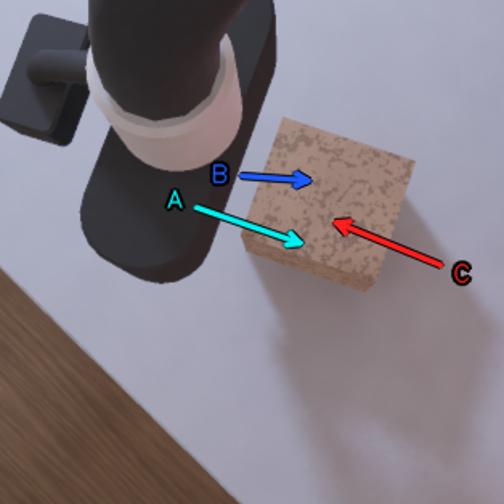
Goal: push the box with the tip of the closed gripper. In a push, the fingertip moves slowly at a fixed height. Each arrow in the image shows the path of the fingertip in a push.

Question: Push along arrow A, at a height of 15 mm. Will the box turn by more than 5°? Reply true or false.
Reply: true
